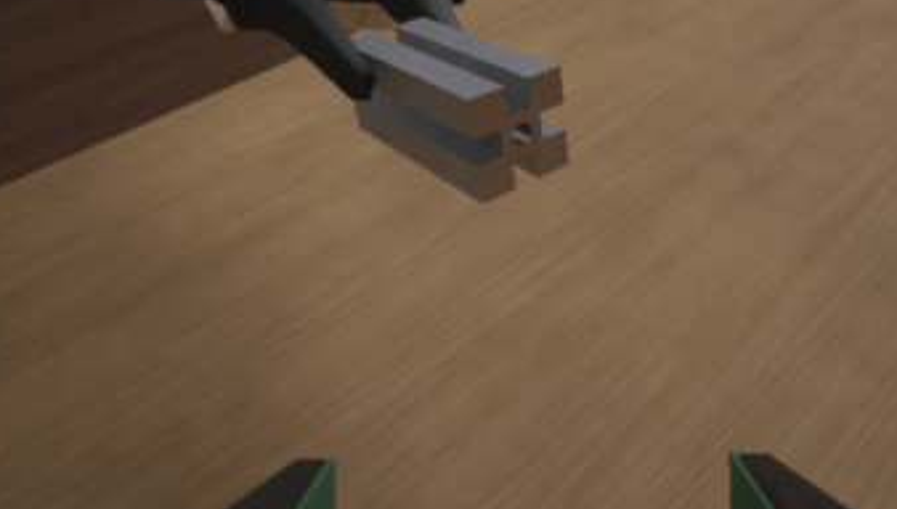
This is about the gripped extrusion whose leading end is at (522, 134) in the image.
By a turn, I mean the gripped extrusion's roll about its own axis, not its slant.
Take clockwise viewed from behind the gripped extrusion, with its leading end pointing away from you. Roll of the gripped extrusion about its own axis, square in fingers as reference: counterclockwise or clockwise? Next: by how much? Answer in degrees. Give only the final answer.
clockwise, 16 degrees
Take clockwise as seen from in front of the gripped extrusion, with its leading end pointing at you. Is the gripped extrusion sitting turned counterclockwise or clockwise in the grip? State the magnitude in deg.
counterclockwise, 16 degrees
